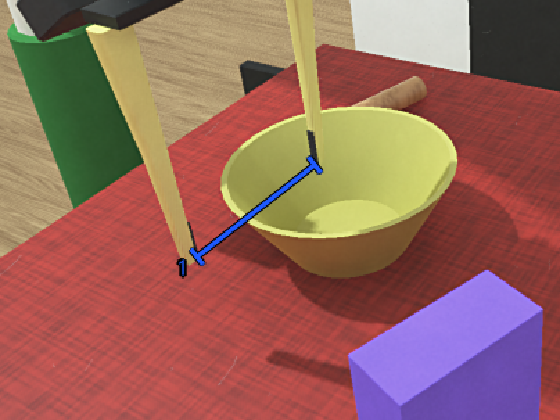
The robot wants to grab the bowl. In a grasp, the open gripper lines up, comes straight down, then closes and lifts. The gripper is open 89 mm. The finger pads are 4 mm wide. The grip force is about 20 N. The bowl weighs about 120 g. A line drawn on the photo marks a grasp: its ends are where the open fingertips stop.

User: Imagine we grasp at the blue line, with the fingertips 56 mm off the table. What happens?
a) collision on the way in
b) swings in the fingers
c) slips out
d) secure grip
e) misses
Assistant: e
